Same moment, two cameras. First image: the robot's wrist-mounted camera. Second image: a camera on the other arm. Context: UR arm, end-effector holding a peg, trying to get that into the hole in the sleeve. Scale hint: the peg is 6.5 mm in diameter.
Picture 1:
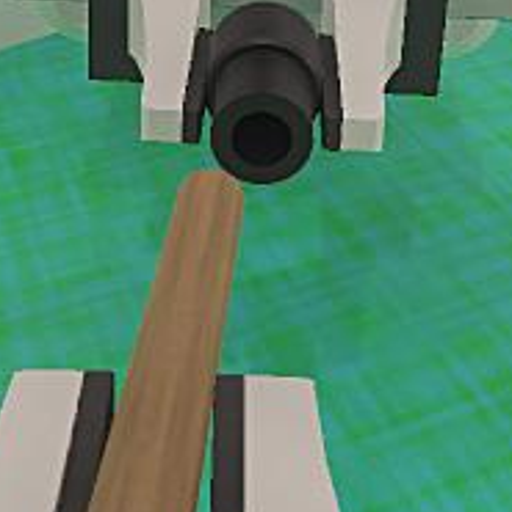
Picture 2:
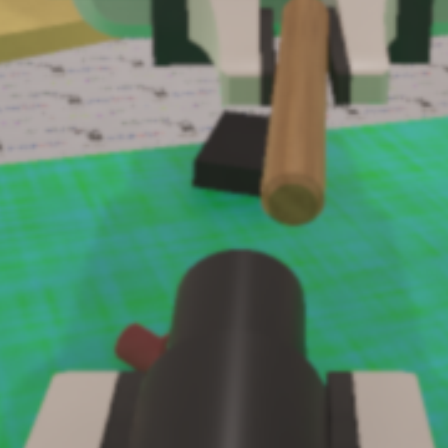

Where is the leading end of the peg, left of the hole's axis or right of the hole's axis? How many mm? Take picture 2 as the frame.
Right, 4.5 mm
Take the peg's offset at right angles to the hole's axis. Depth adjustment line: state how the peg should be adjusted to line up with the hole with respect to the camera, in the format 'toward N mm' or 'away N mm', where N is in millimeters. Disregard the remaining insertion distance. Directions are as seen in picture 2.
away 1.2 mm
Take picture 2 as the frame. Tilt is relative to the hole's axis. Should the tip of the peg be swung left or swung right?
It should be swung right.
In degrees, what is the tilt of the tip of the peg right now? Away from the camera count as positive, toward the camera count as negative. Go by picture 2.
+3°
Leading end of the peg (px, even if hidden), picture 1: (211, 195)
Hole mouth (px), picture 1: (261, 139)
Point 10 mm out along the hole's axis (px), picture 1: (259, 187)
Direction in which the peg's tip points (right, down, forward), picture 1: [0.08, -0.29, 0.96]
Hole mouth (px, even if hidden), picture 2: (240, 303)
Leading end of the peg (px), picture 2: (292, 204)
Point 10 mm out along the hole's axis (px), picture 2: (245, 235)
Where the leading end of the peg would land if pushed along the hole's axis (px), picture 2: (293, 293)
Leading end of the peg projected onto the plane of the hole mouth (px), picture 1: (219, 128)
